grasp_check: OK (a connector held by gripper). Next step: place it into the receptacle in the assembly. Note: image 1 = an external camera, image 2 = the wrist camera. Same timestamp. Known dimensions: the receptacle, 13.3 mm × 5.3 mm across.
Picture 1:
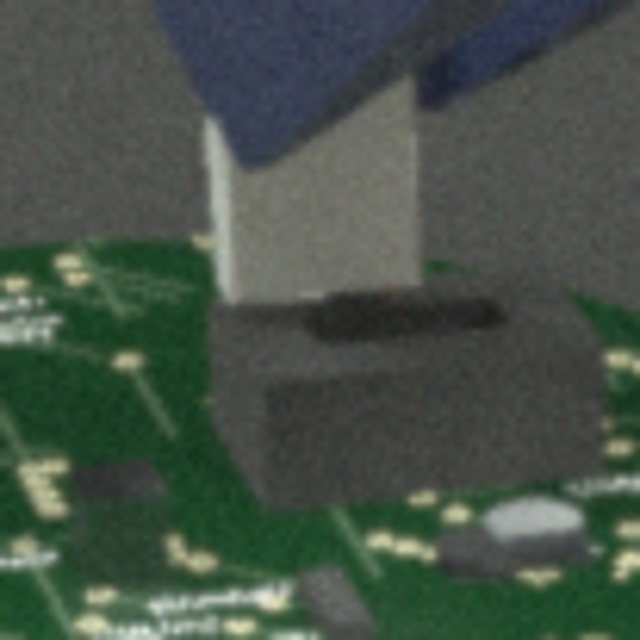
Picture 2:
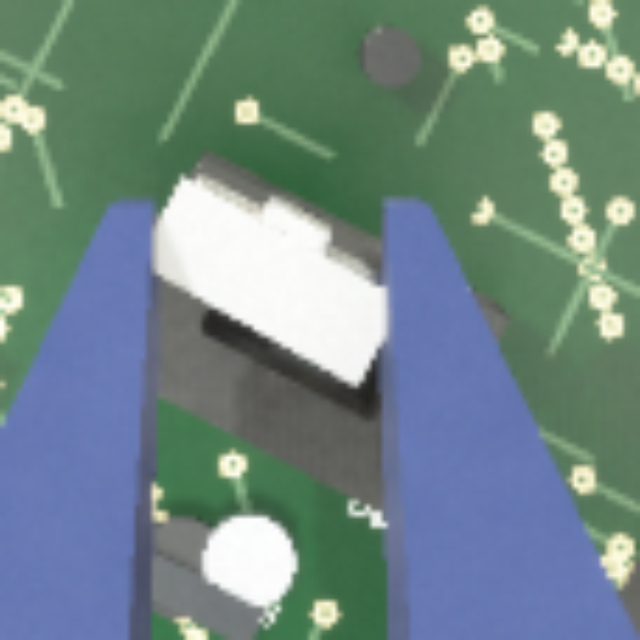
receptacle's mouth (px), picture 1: (405, 321)
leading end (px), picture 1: (319, 285)
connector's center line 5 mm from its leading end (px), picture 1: (315, 213)
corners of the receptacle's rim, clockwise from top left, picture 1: (297, 317), (491, 296), (513, 325), (317, 347)
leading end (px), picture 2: (268, 254)
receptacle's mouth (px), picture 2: (303, 340)
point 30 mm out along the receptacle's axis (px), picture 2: (313, 423)
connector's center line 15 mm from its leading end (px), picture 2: (269, 273)
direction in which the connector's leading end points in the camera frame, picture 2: [0.00, 0.13, 0.99]
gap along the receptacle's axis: 1.5 mm
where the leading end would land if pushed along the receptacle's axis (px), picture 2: (268, 251)
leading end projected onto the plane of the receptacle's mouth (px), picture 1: (320, 306)
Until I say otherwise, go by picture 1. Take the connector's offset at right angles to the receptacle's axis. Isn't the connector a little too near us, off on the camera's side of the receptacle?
No
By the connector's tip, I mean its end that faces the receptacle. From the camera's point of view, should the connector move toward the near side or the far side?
Toward the near side.
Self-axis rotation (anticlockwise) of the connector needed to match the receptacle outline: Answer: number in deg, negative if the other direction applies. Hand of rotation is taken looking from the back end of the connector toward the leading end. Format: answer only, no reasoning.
2
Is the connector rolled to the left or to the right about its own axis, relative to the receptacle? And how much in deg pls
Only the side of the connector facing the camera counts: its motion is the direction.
2° left
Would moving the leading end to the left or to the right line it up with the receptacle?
right
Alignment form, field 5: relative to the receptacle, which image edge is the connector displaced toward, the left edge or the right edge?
Left edge
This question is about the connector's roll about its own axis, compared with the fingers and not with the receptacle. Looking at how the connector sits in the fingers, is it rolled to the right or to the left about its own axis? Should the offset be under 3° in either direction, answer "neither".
left
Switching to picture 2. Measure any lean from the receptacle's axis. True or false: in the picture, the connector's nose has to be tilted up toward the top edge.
True
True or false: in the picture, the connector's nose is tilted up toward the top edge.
False
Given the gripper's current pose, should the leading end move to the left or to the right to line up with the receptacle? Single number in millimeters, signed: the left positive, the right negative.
-2.3
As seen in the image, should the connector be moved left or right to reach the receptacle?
Right
